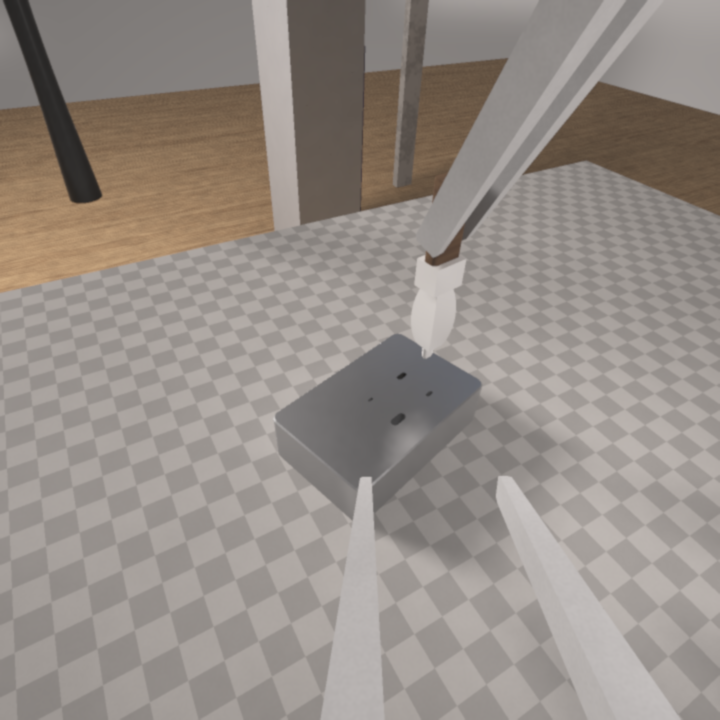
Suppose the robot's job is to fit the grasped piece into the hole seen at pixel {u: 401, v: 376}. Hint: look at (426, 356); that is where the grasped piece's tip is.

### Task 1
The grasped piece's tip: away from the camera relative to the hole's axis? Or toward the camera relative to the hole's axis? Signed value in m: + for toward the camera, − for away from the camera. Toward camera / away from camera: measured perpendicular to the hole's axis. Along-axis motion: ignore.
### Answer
0.0049
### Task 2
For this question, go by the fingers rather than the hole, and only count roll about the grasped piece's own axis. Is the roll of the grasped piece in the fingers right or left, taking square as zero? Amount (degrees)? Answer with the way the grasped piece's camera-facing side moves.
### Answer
Can't tell exactly from this view: probably between 20.0 degrees left and 9.0 degrees right. A closer look or another angle would help.
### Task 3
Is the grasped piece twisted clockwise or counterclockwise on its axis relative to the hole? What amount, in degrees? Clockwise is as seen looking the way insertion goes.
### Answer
Can't tell exactly from this view: somewhere between 16.0 degrees clockwise and 13.0 degrees counterclockwise. A closer look or another angle would help.
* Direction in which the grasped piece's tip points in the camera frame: [-0.02, 0.75, 0.67]
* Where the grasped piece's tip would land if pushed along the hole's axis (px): (422, 387)
